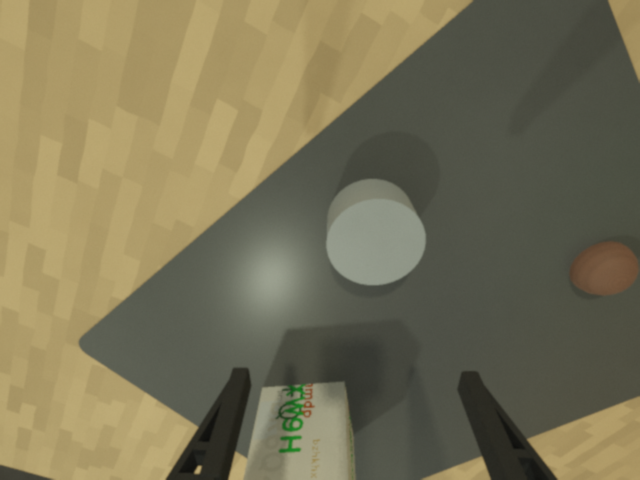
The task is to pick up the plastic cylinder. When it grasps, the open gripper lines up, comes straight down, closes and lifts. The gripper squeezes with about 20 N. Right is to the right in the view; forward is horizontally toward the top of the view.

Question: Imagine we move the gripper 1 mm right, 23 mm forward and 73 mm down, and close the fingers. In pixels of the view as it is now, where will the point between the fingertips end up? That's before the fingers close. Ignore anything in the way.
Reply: [350, 225]

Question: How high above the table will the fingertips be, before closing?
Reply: 10 mm

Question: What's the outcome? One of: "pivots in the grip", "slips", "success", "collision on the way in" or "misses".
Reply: success

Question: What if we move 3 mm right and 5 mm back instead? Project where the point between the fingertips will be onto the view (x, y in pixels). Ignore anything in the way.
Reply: [361, 388]

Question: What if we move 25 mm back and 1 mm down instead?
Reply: [350, 421]

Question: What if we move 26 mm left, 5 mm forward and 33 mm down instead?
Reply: [288, 304]

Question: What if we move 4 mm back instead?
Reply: [353, 386]

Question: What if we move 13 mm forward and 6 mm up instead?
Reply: [356, 365]

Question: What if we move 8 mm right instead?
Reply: [376, 378]

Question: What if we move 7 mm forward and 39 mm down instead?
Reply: [349, 292]

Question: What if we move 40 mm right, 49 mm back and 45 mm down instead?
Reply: [421, 374]
